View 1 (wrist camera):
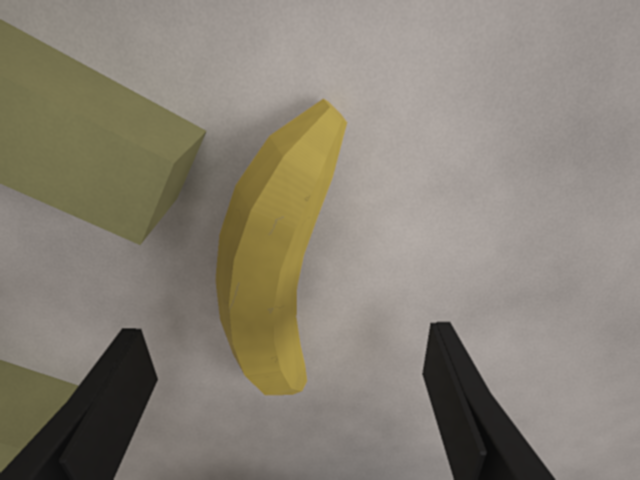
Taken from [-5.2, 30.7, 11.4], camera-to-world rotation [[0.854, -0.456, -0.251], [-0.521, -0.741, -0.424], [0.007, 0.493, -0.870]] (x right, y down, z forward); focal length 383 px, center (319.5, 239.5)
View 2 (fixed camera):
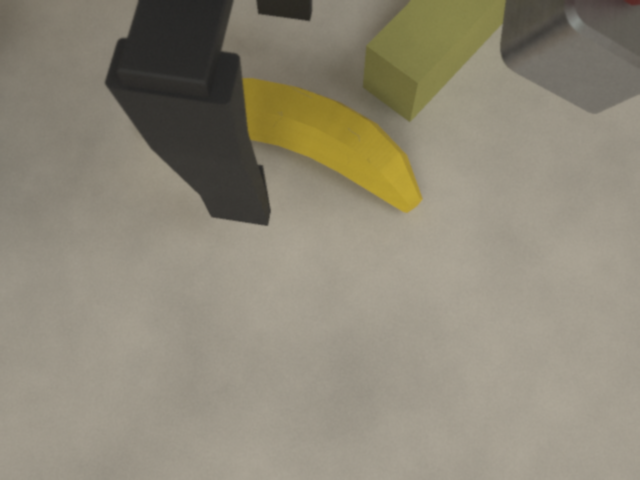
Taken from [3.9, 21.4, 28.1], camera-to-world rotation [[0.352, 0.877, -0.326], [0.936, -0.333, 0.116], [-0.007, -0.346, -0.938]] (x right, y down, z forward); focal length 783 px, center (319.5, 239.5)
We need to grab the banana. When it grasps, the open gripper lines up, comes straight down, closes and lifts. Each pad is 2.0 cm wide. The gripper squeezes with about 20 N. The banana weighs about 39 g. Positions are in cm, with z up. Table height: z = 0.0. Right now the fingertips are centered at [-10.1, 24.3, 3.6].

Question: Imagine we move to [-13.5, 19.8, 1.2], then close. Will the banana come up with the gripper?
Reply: No.

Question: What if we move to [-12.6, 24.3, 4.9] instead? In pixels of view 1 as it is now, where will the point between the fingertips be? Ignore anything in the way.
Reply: [206, 423]

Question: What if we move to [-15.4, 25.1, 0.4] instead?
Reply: [163, 330]
